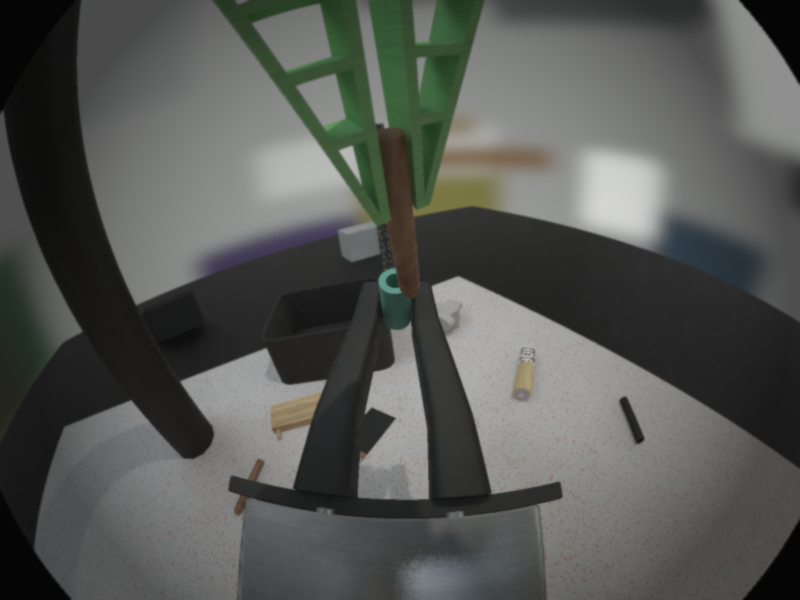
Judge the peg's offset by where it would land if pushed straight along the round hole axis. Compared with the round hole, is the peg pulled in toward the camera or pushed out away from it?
Pulled in

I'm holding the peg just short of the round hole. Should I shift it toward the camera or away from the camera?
I should shift it away from the camera.

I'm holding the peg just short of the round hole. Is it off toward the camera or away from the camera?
It's off toward the camera.

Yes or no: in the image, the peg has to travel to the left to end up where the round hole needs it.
Yes

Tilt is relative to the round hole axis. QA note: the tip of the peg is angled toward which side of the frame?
Right

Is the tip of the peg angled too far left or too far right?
Too far right

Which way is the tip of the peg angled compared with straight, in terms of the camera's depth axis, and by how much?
Away from the camera, 3°

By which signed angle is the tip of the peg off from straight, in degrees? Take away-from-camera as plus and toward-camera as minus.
+3°
